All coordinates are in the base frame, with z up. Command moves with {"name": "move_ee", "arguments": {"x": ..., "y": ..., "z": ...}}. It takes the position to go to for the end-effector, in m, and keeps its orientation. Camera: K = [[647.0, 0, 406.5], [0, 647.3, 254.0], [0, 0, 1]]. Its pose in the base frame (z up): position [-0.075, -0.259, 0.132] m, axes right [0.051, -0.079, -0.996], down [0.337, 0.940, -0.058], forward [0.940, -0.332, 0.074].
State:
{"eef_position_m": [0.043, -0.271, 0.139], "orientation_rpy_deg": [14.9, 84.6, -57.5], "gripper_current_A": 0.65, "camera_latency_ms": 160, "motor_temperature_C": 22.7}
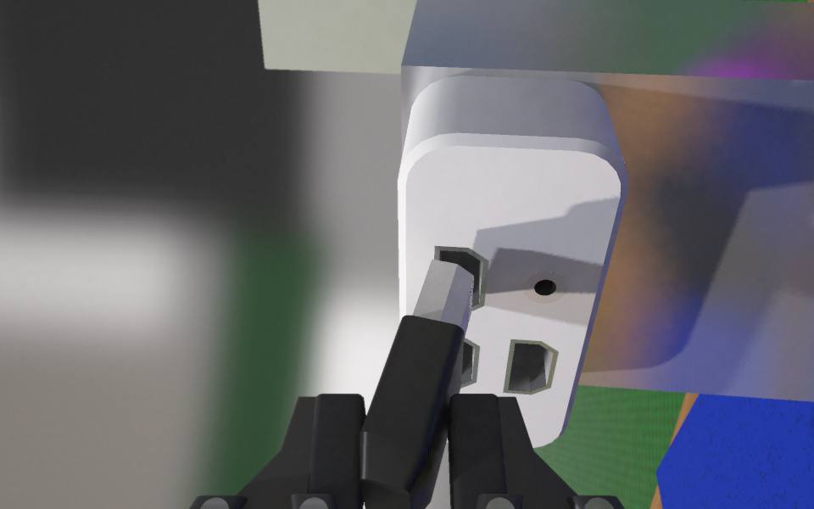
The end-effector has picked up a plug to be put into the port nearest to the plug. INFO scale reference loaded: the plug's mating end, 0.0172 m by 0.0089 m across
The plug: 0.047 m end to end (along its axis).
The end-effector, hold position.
{"name": "move_ee", "arguments": {"x": 0.043, "y": -0.271, "z": 0.139}}

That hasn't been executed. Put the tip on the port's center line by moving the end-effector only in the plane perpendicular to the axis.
{"name": "move_ee", "arguments": {"x": 0.046, "y": -0.269, "z": 0.137}}
